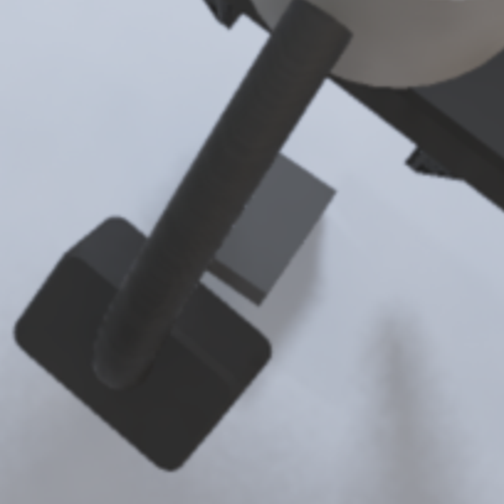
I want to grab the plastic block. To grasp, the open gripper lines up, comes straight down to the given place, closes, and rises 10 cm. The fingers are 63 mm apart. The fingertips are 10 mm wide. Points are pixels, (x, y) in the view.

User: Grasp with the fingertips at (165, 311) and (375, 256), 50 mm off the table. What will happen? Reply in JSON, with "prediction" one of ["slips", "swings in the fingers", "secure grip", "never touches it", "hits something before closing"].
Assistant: {"prediction": "never touches it"}
